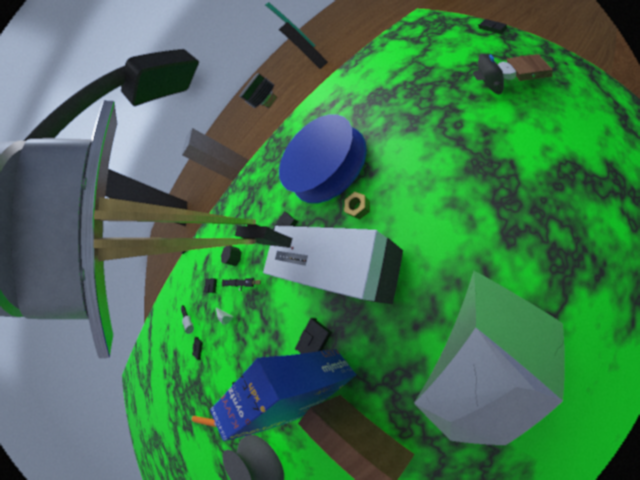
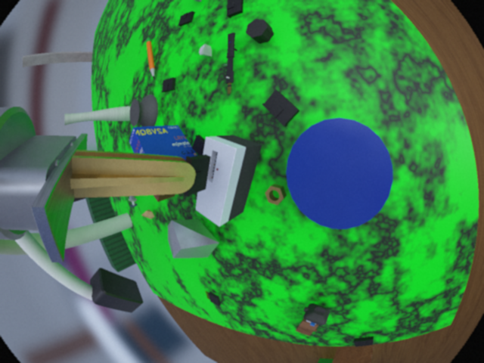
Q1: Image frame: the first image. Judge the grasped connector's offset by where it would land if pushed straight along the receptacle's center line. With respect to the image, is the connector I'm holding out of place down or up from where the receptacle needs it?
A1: up
